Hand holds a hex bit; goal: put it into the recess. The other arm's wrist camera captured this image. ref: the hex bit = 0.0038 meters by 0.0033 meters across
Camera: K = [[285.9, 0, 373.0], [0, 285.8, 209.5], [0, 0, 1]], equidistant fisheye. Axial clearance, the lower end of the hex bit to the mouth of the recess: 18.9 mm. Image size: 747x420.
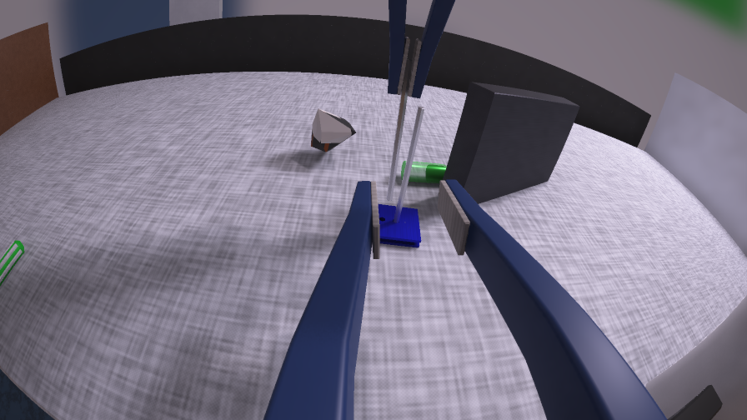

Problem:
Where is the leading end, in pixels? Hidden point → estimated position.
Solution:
[389, 199]
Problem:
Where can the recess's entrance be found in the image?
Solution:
[382, 219]
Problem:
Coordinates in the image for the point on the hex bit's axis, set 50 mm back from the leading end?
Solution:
[400, 118]
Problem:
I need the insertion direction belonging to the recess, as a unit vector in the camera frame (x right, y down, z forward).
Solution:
[-0.13, 0.78, 0.62]
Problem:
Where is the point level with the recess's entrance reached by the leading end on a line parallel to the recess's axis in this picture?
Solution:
[384, 222]
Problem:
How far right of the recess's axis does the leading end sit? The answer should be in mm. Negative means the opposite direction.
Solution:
2.0
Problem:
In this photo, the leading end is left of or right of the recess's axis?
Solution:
Right
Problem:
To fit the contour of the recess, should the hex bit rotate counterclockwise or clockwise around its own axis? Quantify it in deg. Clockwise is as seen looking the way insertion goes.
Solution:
Can't tell exactly from this view: somewhere between 59° clockwise and 4° counterclockwise. I'd look again from closer, or from another side.
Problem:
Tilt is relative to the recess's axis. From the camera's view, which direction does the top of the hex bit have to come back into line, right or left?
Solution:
Right
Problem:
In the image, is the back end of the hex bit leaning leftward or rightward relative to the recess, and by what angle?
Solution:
Leftward, 2°
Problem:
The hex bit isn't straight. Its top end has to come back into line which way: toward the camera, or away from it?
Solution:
toward
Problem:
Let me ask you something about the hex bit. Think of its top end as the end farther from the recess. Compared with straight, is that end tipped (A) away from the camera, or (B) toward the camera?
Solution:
A
